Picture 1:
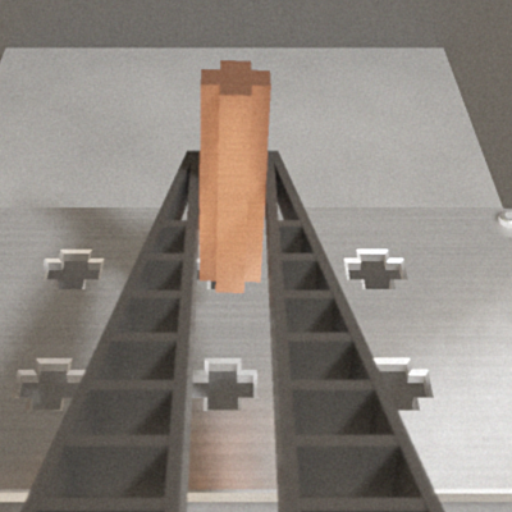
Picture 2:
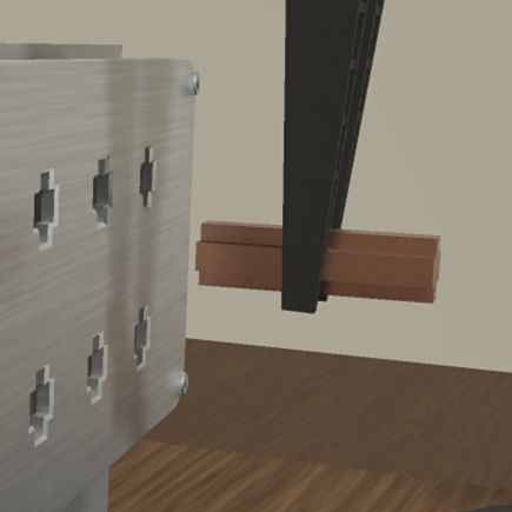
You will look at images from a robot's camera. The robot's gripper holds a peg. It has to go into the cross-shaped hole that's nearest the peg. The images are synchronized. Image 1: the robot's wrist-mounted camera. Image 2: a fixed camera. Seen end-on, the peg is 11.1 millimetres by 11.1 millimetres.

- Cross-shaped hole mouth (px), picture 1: (222, 383)
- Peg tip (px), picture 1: (230, 272)
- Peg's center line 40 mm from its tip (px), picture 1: (235, 82)
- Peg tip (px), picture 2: (203, 252)
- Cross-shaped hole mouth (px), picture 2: (102, 192)
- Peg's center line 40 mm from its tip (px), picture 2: (430, 269)
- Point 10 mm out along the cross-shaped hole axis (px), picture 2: (156, 195)
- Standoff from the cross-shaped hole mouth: 19.4 mm
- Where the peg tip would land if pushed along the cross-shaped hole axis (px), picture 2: (99, 245)
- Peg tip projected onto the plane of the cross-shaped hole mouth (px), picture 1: (230, 346)

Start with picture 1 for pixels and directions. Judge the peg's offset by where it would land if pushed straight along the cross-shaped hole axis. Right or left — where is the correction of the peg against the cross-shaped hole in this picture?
Left

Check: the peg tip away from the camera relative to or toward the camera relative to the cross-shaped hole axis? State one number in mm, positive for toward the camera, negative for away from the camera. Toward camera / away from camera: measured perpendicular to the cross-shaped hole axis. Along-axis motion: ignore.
-9.6

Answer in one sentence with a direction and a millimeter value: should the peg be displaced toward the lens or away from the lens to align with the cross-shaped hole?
It should be displaced 9.6 mm toward the lens.

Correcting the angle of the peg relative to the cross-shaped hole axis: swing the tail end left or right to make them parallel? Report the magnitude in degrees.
Left, 1°

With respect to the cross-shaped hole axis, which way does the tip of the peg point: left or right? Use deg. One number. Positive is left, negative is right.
1

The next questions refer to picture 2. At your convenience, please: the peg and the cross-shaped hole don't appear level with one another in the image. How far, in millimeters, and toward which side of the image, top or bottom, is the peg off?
Toward the bottom, 9.7 mm
